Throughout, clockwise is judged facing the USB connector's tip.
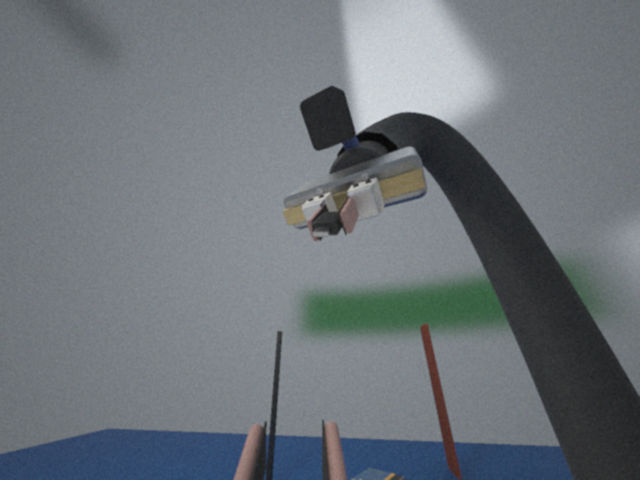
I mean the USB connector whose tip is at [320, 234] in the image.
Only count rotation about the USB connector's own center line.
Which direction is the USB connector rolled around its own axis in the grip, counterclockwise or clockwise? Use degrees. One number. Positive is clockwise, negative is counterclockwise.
+14.2
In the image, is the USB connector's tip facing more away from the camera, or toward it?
Toward
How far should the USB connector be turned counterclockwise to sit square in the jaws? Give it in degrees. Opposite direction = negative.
+14.2
